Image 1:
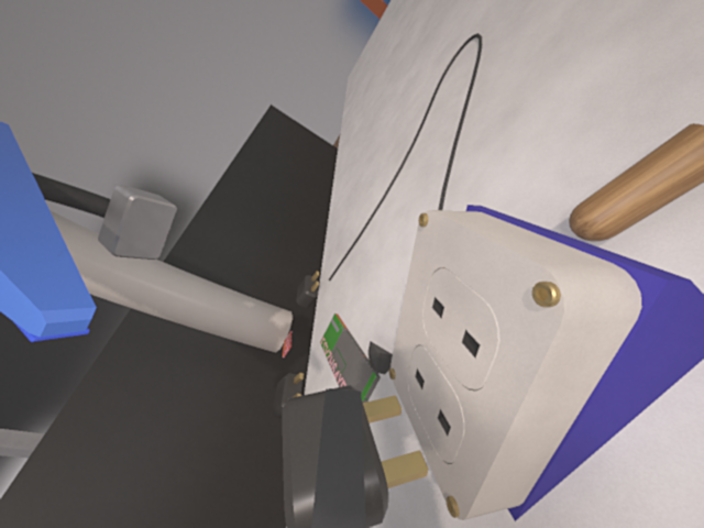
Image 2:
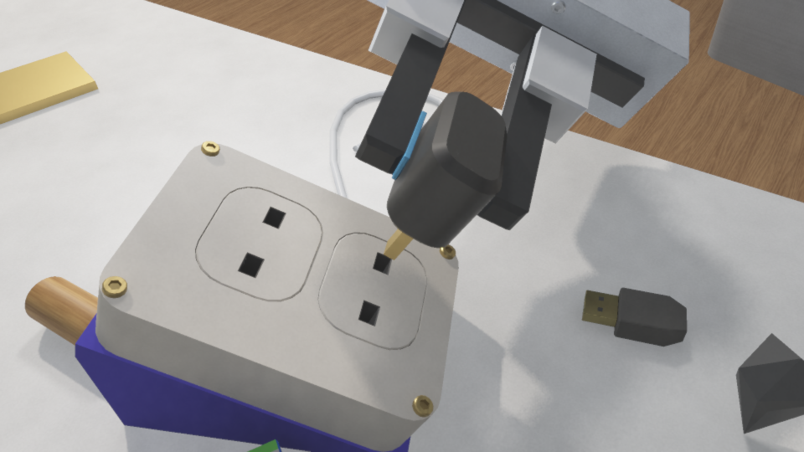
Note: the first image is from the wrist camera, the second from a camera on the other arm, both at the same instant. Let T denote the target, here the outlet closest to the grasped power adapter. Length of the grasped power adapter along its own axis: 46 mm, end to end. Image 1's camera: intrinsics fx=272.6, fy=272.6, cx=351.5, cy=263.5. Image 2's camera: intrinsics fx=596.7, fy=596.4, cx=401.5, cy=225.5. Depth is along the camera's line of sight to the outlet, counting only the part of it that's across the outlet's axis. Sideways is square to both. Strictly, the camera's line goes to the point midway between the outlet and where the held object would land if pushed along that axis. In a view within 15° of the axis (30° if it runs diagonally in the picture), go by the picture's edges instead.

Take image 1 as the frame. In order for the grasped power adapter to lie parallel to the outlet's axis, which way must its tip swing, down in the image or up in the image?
Down
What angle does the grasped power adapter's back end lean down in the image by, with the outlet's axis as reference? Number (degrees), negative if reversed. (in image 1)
5
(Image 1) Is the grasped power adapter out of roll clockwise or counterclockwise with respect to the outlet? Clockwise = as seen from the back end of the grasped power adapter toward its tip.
Clockwise
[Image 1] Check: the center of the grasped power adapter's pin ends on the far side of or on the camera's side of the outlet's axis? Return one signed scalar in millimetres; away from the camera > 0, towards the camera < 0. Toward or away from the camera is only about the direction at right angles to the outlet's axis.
-8.7
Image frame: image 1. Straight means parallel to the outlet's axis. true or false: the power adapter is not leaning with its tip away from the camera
true
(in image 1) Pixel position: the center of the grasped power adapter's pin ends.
(410,430)
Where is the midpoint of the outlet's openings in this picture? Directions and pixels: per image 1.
(430,398)
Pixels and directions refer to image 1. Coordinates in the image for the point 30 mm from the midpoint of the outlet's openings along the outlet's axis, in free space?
(364,408)
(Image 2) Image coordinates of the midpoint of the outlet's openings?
(376,287)
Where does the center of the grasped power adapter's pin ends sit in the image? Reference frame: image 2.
(397,229)
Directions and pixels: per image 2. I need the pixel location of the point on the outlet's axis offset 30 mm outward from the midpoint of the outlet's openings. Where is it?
(412,230)
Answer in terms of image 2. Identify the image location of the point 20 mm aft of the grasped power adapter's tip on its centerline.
(429,190)
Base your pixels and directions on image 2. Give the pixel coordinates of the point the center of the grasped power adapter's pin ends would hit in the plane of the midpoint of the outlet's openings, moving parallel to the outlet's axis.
(379,257)
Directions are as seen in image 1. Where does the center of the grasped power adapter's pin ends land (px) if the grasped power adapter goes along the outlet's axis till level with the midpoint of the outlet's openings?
(447,424)
